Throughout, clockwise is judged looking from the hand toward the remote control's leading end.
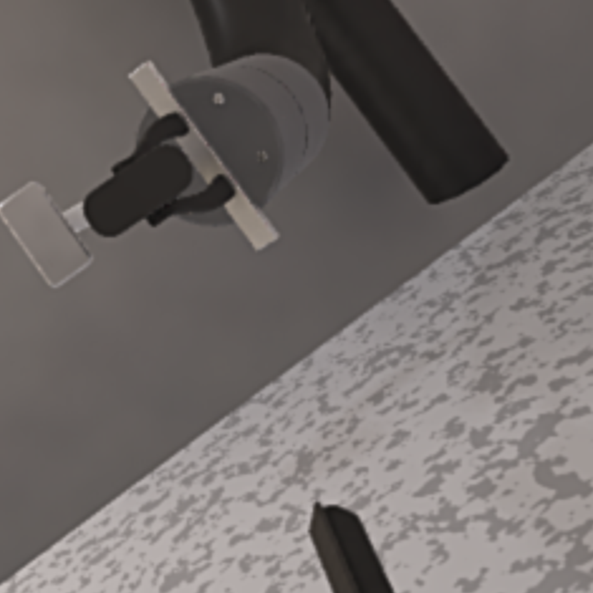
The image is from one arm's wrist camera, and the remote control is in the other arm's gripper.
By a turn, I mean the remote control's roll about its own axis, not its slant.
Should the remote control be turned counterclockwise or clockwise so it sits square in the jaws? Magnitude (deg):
0°
